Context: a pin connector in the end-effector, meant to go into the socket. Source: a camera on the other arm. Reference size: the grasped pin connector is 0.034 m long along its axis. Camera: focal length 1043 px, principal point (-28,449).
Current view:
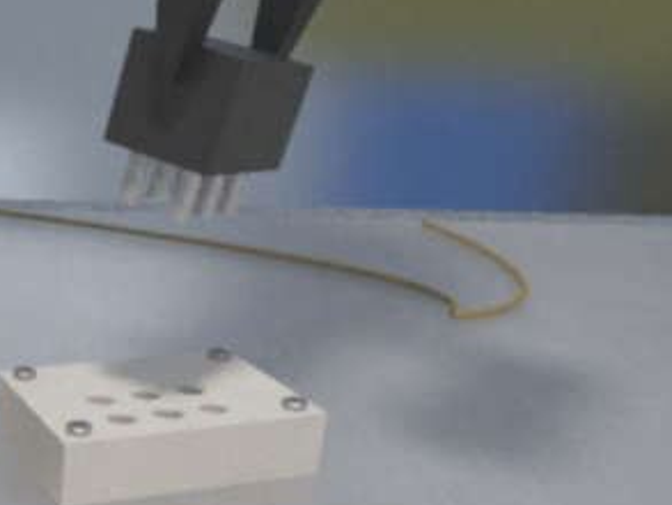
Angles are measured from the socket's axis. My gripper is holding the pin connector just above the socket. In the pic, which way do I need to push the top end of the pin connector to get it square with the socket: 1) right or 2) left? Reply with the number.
2
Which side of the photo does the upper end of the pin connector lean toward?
The right.
